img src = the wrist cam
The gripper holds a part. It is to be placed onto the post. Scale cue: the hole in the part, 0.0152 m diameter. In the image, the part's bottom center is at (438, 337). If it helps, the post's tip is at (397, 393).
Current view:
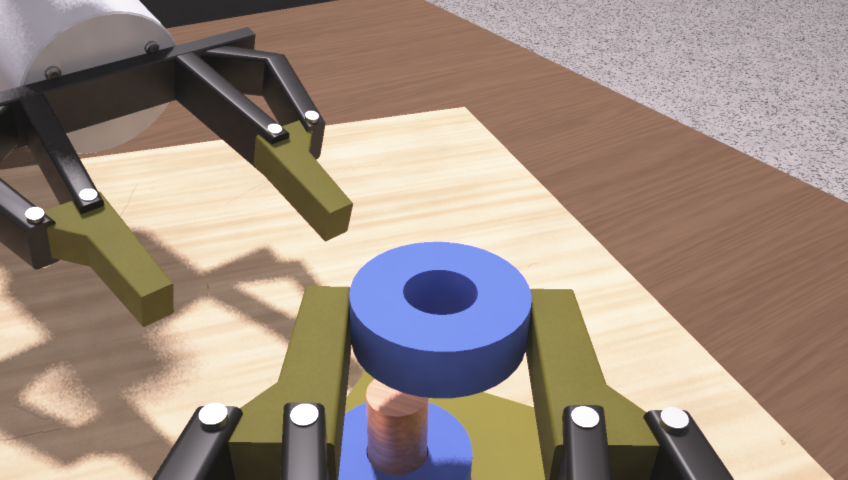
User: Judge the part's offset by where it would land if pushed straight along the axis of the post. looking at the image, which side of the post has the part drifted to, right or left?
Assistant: right
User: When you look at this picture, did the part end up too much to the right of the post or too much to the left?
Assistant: right
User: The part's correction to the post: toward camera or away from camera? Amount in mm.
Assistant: Away from camera, 6.3 mm.
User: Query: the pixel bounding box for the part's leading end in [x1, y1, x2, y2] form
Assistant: [351, 285, 525, 399]
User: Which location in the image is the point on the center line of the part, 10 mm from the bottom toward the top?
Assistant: (440, 299)
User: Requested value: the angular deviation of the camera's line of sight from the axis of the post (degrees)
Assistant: 46°
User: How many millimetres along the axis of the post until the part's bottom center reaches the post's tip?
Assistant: 22.3 mm
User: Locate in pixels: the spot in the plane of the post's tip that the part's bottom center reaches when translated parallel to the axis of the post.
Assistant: (435, 413)
